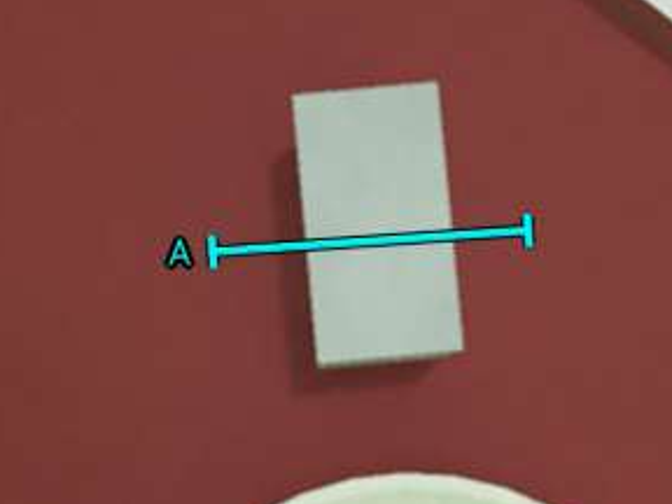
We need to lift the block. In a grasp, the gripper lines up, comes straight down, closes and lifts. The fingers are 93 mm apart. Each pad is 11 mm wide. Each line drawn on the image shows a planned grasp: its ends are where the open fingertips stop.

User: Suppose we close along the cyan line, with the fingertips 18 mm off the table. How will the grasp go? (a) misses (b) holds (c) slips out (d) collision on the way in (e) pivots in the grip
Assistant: b
